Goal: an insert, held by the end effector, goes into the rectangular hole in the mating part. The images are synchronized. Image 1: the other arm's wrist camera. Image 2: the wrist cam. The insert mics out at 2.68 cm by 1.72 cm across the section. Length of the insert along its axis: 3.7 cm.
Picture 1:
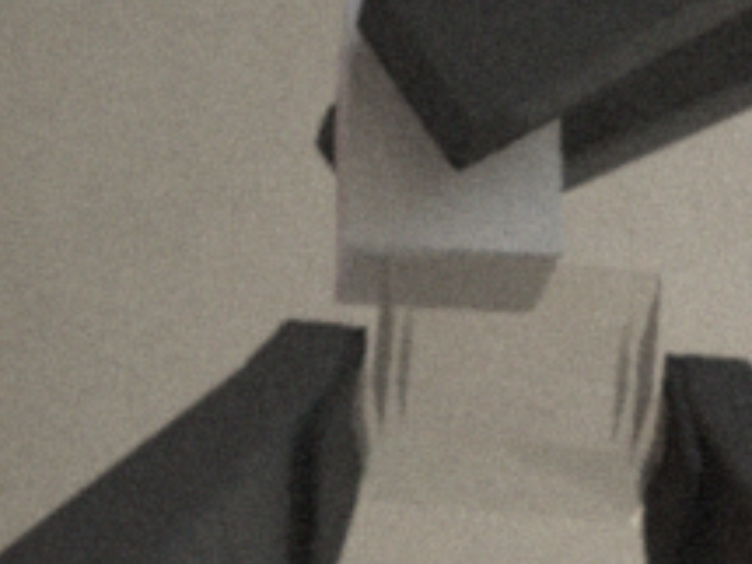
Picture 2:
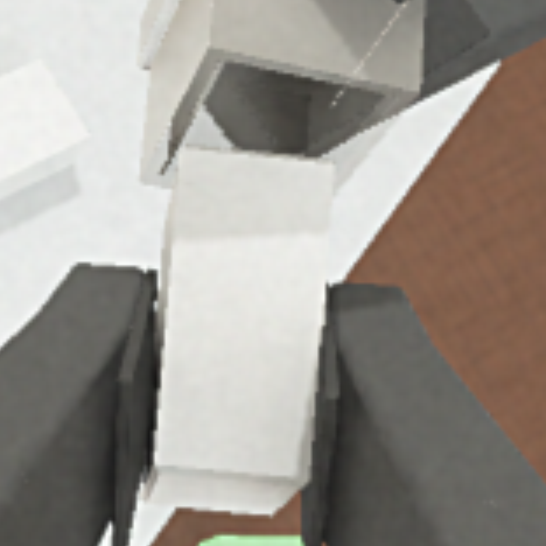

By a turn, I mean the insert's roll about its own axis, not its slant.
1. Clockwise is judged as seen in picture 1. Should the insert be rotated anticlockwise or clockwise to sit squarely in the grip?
clockwise
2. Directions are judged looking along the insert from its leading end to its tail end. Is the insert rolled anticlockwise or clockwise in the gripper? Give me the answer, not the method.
anticlockwise
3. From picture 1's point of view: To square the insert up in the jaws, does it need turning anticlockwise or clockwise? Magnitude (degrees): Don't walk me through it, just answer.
clockwise, 5°
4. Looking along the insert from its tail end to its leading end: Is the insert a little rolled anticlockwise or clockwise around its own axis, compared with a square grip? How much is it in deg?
clockwise, 5°
